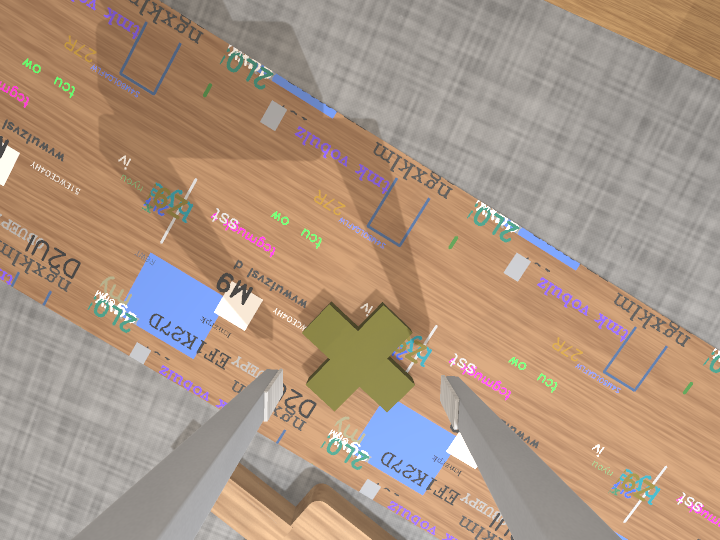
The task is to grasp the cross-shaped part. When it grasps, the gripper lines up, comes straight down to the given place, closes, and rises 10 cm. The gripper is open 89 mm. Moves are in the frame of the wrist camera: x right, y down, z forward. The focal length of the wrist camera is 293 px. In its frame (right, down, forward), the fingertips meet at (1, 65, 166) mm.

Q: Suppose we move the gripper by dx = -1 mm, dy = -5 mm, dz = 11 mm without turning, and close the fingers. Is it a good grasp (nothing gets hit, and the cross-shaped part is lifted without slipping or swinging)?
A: No.
